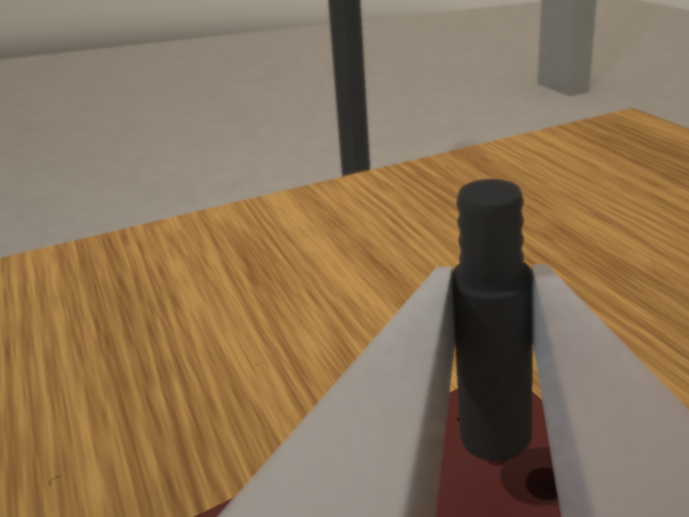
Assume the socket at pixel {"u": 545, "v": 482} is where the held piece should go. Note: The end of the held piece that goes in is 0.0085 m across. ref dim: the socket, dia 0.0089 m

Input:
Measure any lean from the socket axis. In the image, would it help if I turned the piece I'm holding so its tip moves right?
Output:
No
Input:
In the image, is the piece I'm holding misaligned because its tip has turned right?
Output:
Yes
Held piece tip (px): (496, 457)
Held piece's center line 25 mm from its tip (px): (494, 366)
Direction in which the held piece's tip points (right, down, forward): [0.03, 0.91, 0.40]
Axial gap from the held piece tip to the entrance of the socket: 6.3 mm
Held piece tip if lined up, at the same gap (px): (546, 461)
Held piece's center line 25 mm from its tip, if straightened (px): (499, 366)
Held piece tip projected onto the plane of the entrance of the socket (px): (496, 478)
